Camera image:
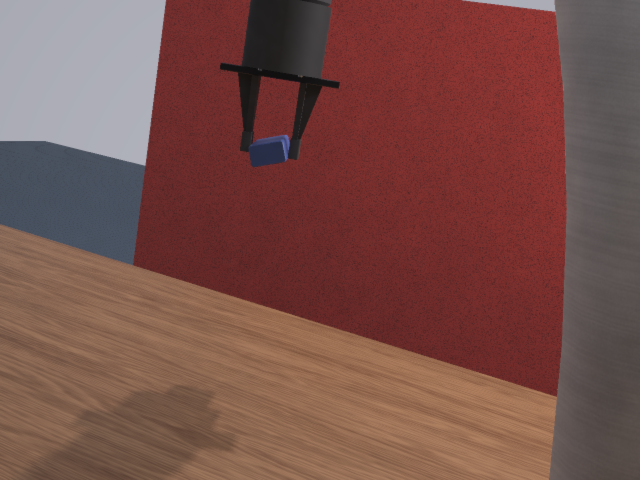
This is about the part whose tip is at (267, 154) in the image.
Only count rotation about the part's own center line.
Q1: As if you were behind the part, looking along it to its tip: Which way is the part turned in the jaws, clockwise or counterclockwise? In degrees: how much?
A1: clockwise, 19°
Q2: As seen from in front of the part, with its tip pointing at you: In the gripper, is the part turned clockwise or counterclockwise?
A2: counterclockwise
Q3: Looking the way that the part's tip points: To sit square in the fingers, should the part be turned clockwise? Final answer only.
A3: no
